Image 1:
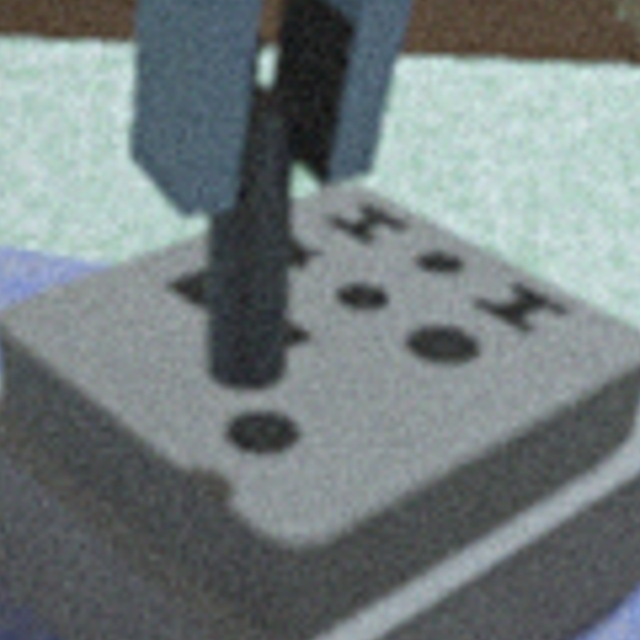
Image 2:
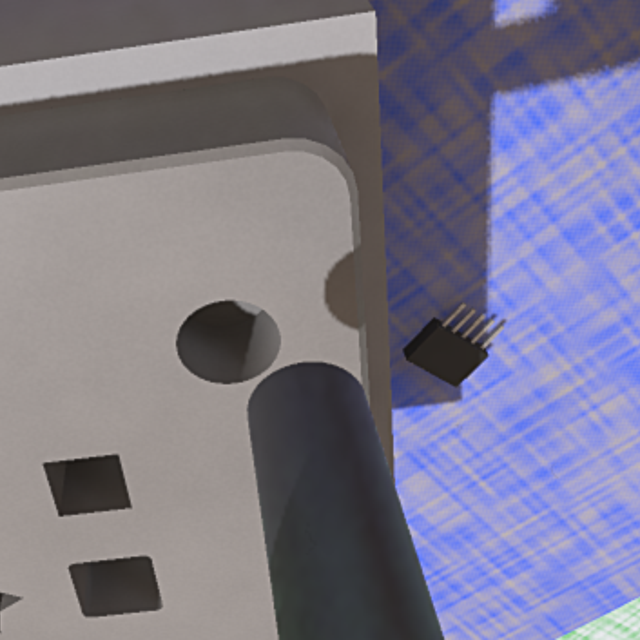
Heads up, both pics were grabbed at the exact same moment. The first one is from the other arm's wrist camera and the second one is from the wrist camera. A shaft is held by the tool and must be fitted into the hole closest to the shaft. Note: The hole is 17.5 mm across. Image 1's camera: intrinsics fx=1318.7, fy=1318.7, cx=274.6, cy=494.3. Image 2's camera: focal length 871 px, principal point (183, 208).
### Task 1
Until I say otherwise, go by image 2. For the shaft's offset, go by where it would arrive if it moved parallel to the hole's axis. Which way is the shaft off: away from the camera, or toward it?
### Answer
toward
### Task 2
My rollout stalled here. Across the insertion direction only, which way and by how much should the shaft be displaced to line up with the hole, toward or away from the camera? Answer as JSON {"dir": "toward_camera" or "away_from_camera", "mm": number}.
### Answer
{"dir": "away_from_camera", "mm": 5.6}
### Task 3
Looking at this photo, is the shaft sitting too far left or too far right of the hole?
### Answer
It's sitting too far right.
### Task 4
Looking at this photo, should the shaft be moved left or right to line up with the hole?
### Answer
It should be moved left.
